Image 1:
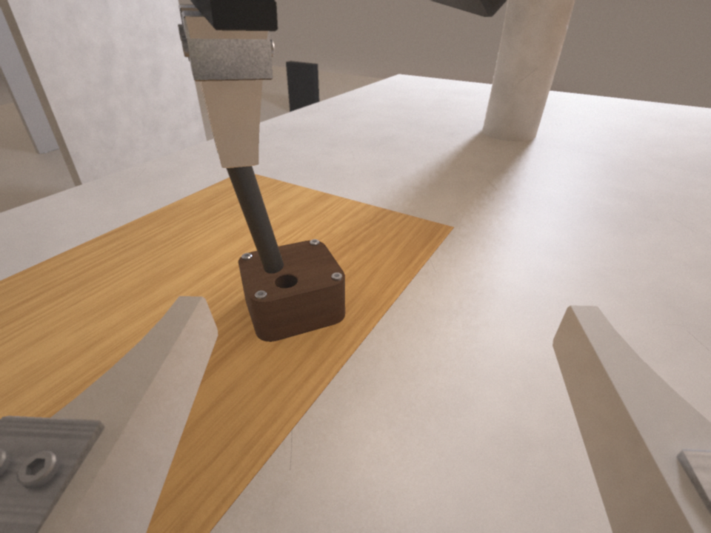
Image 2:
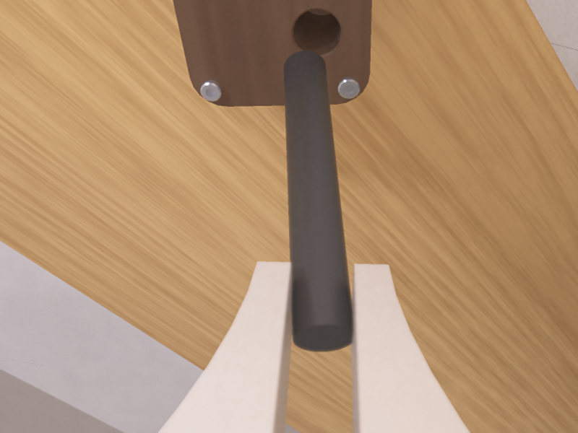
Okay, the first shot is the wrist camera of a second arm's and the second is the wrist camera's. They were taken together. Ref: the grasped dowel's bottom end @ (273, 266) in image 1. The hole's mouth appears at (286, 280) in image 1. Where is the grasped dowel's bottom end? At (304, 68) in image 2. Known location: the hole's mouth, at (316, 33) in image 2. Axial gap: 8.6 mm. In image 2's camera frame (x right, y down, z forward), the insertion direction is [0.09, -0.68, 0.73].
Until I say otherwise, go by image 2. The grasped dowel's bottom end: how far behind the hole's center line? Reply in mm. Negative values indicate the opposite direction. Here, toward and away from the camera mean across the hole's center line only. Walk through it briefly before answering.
Image 2: leading end at (304, 68), hole at (316, 33)
Image 1: leading end at (273, 266), hole at (286, 280)
Let g be the gap along the axis, d the offset away from image 2's camera, and s the offset to the right in image 2
s ≈ -1.9 mm
In image 2 it looks 8.3 mm out along the axis: 0.41 g + 0.91 d + 0.01 s = 8.3
In image 1 it looks 8.0 mm out along the axis: 0.8 g - 0.01 d - 0.59 s = 8.0
Solving: g = 8.7 mm, d = 5.2 mm
Answer: 5.2

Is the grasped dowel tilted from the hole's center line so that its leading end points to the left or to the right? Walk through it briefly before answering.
Leading end at (304, 68)
50 mm back along its center line: (316, 232)
If it were straight, that would be at (285, 202)
The difference has a component of 35.2 px to the right
At about 5.44 px/mm, that's 35.2 / 5.44 = 6.5 mm
Its back end leans asin(6.5 / 50) = 7° that way, so its leading end points to the left
Answer: Left

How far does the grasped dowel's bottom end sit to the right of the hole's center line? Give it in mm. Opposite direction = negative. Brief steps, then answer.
Leading end at (304, 68), hole at (316, 33)
Gap along the axis ≈ 8.6 mm
Pushed straight in, it lands at (307, 52)
Its miss has a component of 7.5 px to the left
Scale that way ≈ 3.94 px/mm
Offset = 7.5 / 3.94 = 1.9 mm
Answer: -1.9

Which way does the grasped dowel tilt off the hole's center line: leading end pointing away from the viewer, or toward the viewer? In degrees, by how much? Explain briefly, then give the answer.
If it were straight, the grasped dowel would be seen about 28° from end-on
It's seen about 37° from end-on
Its back end leans 37 - 28 = 9° away from the viewer, so its leading end points toward the viewer
Answer: 9 degrees toward
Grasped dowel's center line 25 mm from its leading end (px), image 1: (260, 228)
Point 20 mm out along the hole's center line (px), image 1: (282, 248)
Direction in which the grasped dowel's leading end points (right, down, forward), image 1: [0.11, 0.71, 0.69]
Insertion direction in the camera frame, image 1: [-0.01, 0.82, 0.57]
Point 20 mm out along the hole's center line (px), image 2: (312, 72)
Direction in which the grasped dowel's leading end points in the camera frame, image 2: [-0.03, -0.79, 0.61]
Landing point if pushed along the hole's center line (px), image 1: (275, 279)
